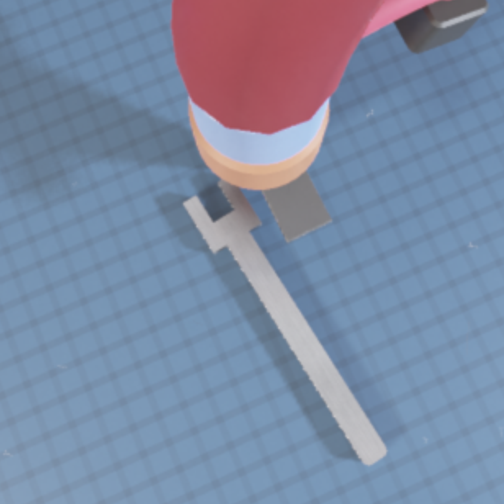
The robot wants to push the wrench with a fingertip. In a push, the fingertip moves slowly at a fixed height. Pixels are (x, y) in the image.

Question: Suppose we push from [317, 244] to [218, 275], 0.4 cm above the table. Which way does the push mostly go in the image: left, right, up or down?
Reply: left

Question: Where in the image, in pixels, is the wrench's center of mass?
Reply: [281, 307]

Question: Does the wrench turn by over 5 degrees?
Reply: Yes
